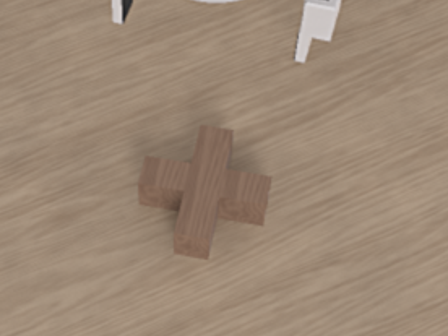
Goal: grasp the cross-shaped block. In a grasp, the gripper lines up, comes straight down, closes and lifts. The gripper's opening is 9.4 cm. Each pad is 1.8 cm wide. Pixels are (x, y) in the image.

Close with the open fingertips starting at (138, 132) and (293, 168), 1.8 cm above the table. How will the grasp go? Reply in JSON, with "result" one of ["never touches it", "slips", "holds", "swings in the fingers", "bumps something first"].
{"result": "holds"}
